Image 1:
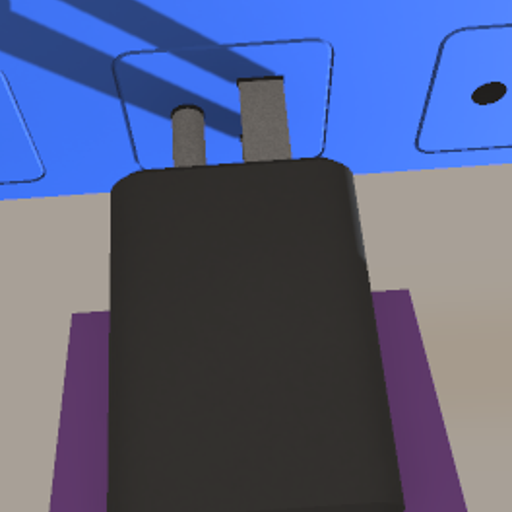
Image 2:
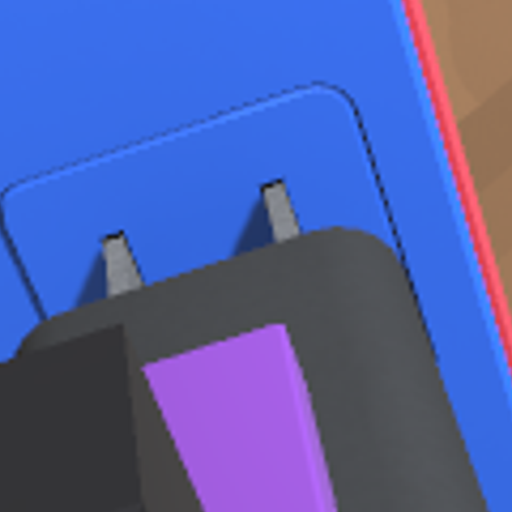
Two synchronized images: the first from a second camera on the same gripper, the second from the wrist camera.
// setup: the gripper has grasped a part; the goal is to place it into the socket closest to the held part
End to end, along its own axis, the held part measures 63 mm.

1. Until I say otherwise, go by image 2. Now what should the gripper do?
It's lined up and straight, so slide it straight in.
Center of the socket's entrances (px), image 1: (226, 112)
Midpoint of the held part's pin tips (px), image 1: (226, 113)
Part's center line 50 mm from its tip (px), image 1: (250, 441)
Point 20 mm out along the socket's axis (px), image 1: (234, 227)
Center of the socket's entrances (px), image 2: (224, 295)
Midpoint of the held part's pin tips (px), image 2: (225, 295)
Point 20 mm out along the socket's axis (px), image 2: (255, 457)
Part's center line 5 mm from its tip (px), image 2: (232, 332)
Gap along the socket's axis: 0.1 mm
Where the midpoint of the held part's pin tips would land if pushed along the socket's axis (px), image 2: (225, 294)
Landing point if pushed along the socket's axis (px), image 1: (226, 112)
